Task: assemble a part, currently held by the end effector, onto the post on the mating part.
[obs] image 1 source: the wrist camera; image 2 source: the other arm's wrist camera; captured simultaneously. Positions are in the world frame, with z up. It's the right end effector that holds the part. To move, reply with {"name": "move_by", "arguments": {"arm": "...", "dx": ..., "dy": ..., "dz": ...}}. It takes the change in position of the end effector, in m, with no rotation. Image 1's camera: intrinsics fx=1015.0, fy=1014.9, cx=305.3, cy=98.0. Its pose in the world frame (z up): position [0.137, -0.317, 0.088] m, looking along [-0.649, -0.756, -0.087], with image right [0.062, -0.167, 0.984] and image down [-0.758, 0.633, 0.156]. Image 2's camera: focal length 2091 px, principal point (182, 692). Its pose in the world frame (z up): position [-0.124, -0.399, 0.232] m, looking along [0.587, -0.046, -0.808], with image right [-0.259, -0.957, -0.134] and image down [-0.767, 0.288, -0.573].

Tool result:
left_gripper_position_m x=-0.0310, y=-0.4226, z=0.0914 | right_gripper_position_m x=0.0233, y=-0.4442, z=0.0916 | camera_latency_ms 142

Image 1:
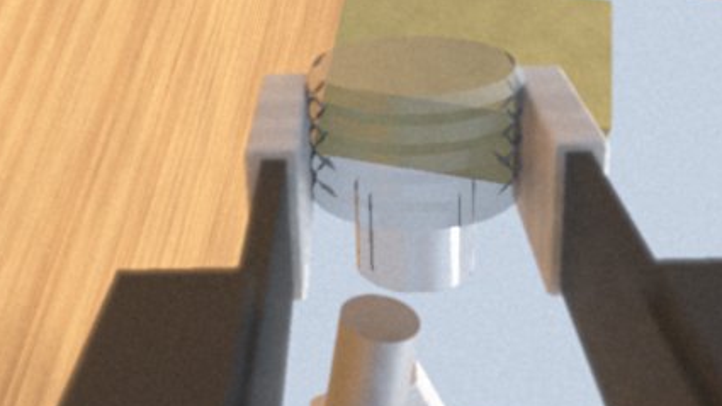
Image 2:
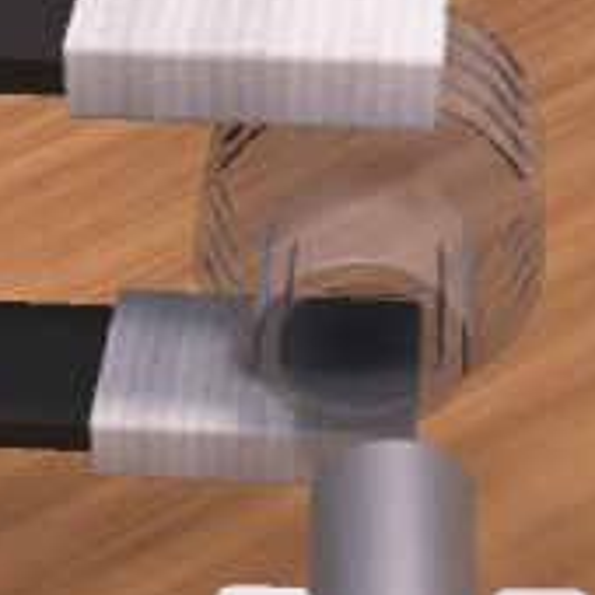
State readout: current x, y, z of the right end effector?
x=0.0233, y=-0.4442, z=0.0916
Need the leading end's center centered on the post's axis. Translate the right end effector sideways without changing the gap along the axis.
{"name": "move_by", "arguments": {"arm": "right", "dx": -0.0007, "dy": -0.0023, "dz": -0.0040}}
